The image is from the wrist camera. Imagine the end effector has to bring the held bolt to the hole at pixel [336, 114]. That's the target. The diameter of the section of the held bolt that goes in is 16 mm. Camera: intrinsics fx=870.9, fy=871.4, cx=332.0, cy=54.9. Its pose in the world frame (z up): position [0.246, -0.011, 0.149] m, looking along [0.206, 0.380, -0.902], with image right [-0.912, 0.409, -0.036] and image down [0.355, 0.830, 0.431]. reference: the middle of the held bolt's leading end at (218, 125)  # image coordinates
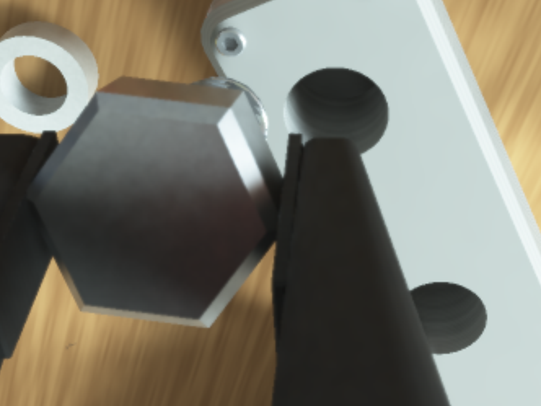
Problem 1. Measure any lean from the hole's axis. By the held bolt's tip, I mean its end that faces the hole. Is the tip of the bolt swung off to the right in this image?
Yes.
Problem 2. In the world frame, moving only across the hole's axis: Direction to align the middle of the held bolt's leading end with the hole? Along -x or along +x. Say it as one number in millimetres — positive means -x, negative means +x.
+15.1
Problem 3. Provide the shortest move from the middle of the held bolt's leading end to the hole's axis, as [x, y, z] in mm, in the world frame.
[-15.1, 9.9, 0.0]
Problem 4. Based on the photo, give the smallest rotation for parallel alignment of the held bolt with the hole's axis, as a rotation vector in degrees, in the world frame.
[-16, 6, 0]
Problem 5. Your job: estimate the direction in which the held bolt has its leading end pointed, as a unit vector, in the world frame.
[0.11, 0.27, -0.96]
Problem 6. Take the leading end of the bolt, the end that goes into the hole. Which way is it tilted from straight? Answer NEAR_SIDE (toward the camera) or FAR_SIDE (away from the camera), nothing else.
FAR_SIDE
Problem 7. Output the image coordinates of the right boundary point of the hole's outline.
(387, 123)
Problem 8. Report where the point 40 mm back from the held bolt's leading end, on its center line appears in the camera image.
(154, 211)
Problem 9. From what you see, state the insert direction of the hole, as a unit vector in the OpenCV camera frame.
[0.04, -0.43, 0.90]
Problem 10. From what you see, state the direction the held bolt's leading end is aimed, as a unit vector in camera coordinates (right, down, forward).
[0.05, -0.15, 0.99]
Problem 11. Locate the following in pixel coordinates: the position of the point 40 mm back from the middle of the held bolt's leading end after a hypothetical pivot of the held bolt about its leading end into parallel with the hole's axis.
(163, 305)
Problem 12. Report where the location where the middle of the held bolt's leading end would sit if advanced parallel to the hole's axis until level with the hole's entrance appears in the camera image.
(227, 97)
